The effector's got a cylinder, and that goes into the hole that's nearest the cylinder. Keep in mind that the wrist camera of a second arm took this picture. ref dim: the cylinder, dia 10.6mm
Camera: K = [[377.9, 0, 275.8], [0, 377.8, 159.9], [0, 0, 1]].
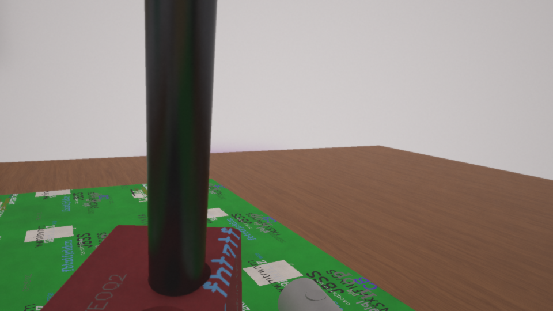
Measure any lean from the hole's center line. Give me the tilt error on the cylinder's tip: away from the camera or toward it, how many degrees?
Away from the camera, 4°
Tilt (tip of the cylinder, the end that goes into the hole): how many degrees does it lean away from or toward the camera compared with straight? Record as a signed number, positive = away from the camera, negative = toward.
4°
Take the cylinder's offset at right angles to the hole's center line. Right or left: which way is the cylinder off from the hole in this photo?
It's off to the left.
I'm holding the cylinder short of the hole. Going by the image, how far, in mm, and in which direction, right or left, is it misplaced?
0.6 mm, left
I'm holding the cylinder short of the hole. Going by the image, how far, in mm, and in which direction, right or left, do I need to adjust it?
0.6 mm, right
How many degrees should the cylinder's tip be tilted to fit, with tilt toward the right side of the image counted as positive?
4°
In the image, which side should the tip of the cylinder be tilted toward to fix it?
Right
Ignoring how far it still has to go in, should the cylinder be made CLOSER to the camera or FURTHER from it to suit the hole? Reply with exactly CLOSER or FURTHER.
FURTHER
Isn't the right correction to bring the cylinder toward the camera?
No
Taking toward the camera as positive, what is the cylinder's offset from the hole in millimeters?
2.4 mm
